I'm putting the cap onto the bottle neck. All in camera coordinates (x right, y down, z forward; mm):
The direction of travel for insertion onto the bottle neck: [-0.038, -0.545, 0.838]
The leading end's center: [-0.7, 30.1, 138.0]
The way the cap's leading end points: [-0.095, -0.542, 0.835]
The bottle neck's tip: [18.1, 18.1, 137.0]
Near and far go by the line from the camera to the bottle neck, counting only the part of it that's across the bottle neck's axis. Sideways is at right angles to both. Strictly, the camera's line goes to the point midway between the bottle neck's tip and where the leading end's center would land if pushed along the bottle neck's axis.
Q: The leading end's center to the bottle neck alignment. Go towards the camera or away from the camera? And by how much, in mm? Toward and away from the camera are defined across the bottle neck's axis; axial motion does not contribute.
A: Towards, 8.0 mm
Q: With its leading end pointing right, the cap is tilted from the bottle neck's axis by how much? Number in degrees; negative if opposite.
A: -3
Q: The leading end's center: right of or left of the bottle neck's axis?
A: Left
